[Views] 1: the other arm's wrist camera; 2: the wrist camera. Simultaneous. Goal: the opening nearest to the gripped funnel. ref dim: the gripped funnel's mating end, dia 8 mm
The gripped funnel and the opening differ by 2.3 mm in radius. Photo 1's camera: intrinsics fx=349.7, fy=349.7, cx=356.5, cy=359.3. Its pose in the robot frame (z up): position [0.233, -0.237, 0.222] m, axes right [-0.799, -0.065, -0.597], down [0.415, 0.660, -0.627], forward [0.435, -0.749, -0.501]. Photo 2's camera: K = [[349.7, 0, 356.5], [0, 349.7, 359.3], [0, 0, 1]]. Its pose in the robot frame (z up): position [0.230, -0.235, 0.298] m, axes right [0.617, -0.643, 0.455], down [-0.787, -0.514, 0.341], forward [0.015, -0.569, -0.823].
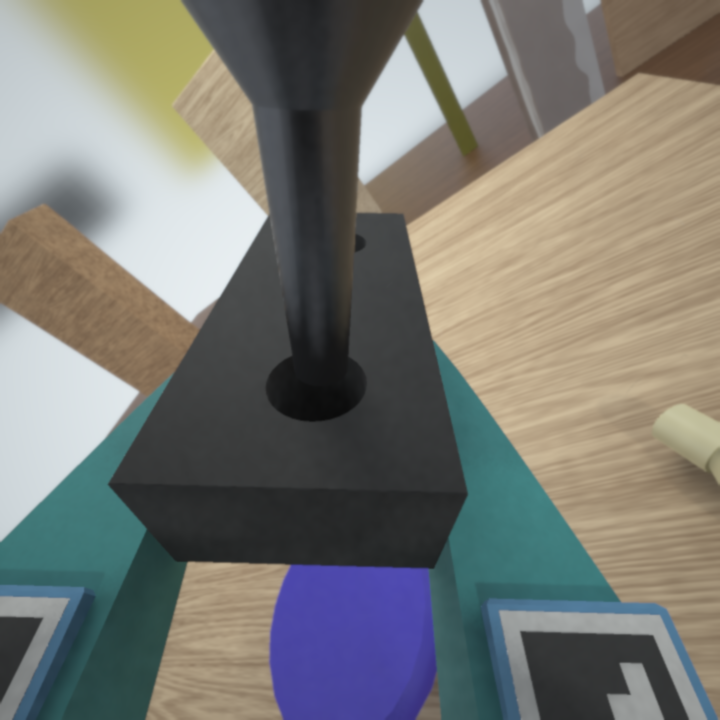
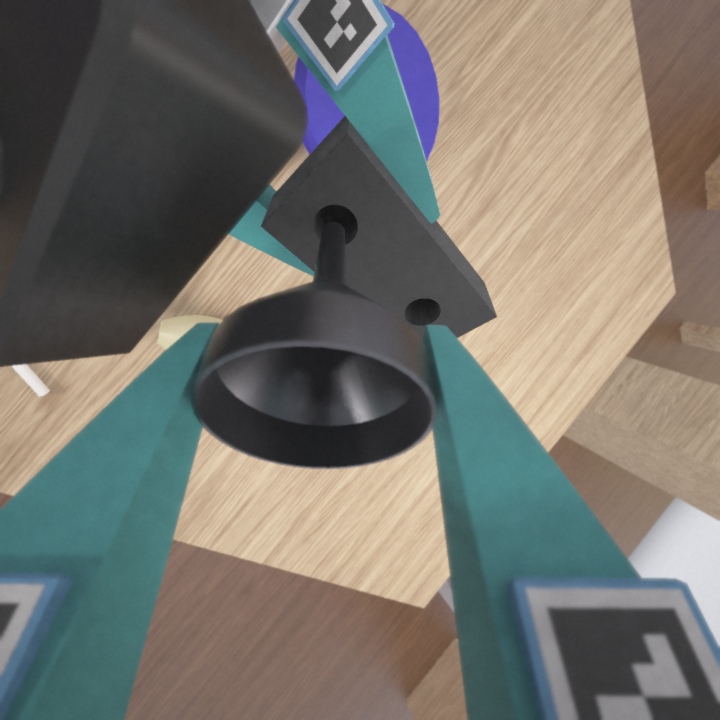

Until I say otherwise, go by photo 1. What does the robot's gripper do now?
It's lined up and straight, so push it straight in.
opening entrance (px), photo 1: (316,381)
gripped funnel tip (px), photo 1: (321,367)
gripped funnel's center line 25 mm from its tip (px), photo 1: (308,116)
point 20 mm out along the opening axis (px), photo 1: (303,219)
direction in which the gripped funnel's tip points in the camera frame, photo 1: [-0.03, 0.77, 0.64]
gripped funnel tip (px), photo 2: (333,232)
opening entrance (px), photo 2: (335,226)
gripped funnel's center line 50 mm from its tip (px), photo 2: (320,375)
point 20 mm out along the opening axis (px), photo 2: (331,267)
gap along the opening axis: 2.4 mm
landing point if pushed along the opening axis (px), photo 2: (334,228)
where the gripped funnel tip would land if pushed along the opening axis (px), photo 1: (322,381)

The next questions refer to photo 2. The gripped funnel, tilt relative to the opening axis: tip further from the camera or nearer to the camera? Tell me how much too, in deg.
nearer, 1°
